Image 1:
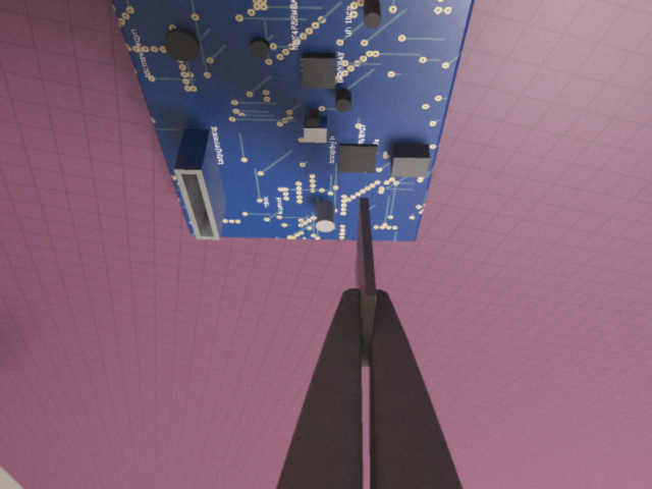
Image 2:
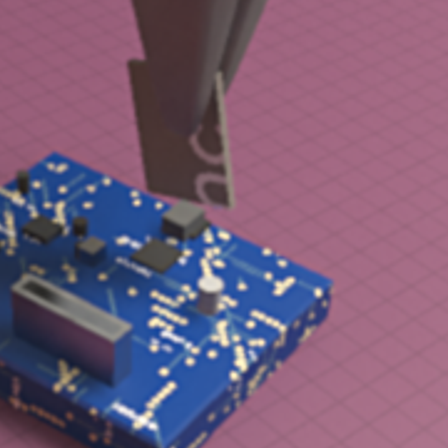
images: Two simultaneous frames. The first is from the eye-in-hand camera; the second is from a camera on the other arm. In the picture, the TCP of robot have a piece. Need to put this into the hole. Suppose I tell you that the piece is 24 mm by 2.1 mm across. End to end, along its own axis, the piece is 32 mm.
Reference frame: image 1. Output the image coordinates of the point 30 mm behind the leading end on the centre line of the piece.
(367, 326)
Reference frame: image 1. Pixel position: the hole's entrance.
(198, 207)
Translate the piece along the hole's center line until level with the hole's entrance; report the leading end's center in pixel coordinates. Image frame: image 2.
(189, 220)
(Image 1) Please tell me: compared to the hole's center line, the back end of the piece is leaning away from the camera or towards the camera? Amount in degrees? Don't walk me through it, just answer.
Towards, 13 deg
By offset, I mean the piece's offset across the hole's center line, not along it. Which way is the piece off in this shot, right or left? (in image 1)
It's off to the right.
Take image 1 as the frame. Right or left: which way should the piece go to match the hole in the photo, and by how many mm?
Left, 42.2 mm
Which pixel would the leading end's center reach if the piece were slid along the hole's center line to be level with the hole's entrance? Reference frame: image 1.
(361, 216)
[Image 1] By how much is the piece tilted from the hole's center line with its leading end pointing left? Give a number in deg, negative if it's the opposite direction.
-1
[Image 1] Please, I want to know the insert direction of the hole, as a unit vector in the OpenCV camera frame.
[0.03, -0.82, 0.57]
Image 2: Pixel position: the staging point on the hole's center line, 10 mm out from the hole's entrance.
(70, 270)
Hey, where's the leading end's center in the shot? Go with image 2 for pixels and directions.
(190, 199)
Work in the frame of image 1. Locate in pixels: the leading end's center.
(361, 234)
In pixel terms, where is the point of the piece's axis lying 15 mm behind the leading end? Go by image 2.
(182, 139)
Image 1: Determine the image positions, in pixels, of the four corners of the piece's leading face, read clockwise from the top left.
(359, 197), (368, 197), (362, 268), (355, 268)
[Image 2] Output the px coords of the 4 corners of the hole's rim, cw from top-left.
(19, 287), (30, 279), (123, 326), (113, 335)
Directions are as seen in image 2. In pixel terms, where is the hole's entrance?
(71, 306)
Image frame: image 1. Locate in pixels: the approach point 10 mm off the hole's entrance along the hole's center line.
(192, 238)
